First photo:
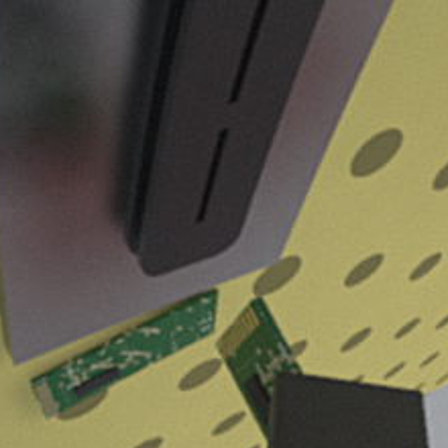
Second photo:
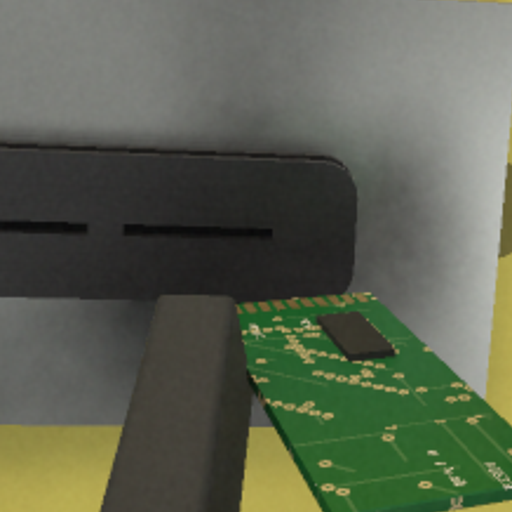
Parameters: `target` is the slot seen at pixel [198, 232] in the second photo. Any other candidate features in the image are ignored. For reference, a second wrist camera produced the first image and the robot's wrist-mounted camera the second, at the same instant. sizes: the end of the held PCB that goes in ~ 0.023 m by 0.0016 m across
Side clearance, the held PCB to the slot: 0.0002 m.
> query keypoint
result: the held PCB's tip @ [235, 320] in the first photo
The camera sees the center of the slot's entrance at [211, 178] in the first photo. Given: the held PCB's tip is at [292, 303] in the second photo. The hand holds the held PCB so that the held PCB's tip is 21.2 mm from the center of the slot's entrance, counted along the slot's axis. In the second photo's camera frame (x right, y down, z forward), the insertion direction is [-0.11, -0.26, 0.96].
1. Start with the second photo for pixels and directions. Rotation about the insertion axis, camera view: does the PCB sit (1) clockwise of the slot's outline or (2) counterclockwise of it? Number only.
2

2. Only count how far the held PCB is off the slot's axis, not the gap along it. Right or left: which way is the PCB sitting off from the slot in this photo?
right

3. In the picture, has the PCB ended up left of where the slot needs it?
No

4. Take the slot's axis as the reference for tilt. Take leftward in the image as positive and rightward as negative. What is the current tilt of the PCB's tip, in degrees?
14°

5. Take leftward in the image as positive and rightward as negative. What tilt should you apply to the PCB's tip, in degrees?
-14°

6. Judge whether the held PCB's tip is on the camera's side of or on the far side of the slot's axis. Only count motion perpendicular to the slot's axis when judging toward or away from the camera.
Far side

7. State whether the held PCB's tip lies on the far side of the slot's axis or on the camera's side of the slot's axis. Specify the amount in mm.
Far side, 4 mm
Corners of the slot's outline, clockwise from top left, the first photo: [220, 129], [229, 127], [203, 221], [195, 223]
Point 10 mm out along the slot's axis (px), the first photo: [240, 216]
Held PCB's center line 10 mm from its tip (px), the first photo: [261, 369]
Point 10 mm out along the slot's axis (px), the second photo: [194, 249]
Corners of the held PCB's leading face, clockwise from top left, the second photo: [210, 306], [369, 291], [368, 301], [211, 317]
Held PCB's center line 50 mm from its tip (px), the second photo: [428, 471]
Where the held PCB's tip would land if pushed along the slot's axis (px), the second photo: [288, 260]
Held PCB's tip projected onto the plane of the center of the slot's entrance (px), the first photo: [178, 238]

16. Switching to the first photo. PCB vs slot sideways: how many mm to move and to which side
11 mm, right

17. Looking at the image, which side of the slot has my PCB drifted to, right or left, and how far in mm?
Left, 11 mm
